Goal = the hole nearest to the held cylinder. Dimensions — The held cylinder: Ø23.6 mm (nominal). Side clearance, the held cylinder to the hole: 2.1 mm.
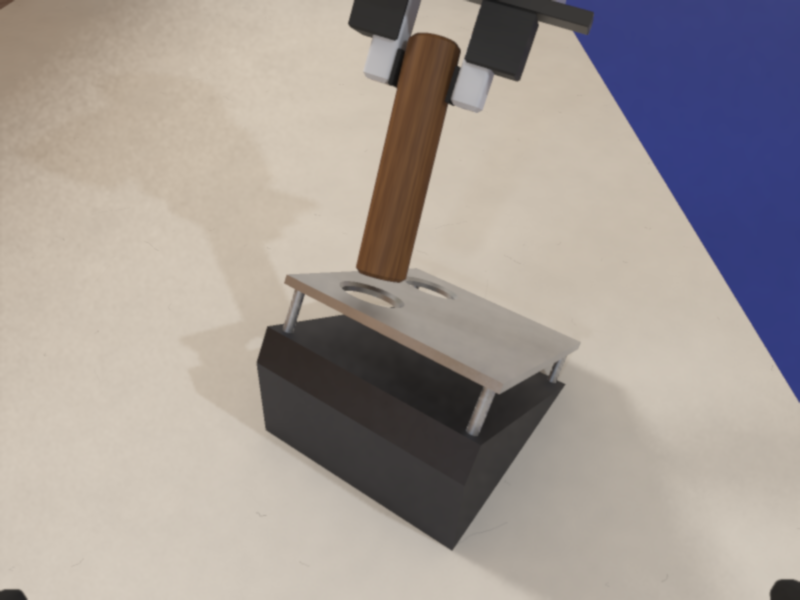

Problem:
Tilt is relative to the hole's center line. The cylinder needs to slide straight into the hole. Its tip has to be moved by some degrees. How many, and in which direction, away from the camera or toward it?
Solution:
6.6 degrees, away from the camera.

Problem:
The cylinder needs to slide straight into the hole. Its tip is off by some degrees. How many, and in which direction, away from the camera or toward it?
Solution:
6.6 degrees, toward the camera.

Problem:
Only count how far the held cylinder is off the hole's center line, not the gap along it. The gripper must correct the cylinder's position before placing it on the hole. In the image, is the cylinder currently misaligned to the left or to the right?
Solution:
To the right

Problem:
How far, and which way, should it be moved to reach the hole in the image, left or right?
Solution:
0.9 mm left

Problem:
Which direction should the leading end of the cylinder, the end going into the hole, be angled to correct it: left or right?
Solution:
left
